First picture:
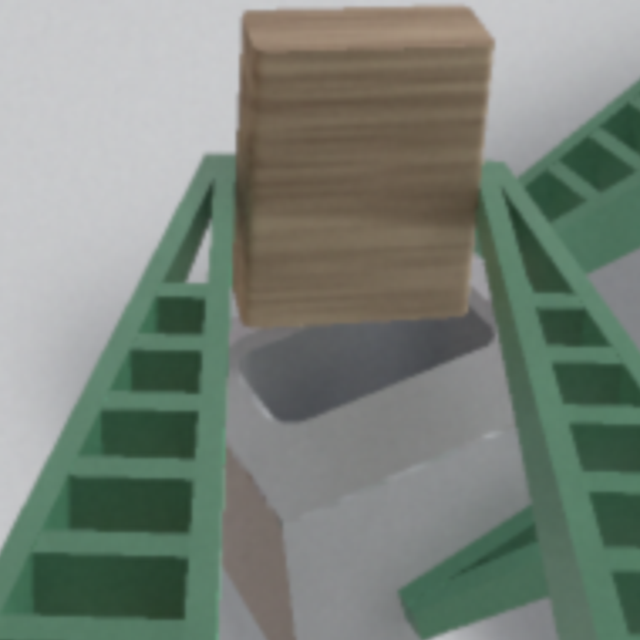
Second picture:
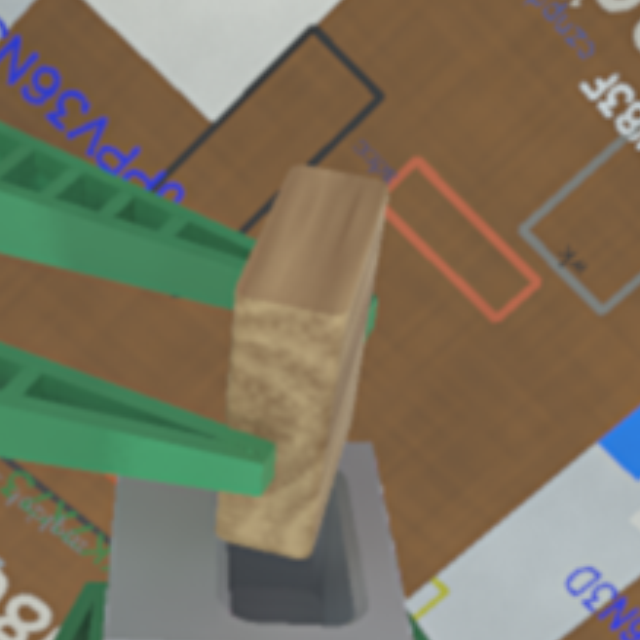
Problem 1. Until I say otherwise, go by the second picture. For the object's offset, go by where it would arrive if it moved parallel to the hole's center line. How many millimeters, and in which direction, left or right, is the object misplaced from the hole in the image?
0.8 mm, left

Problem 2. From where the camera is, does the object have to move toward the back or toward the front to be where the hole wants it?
front

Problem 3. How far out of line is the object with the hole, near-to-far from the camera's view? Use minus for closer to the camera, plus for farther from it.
+2.0 mm

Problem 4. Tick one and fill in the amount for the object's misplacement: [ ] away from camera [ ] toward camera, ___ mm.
Away from camera, 2.0 mm

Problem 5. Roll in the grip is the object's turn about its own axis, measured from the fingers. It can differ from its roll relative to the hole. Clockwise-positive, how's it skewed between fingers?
-10.0°

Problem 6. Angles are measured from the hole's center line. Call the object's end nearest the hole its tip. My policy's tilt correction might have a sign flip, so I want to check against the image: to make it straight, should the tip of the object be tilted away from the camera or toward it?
The tip should be tilted toward the camera.

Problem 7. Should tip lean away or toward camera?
toward

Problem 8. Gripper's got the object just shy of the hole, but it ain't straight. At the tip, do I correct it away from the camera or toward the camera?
Toward

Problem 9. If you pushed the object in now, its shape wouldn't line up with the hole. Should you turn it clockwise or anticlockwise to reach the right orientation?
Turn it anticlockwise.
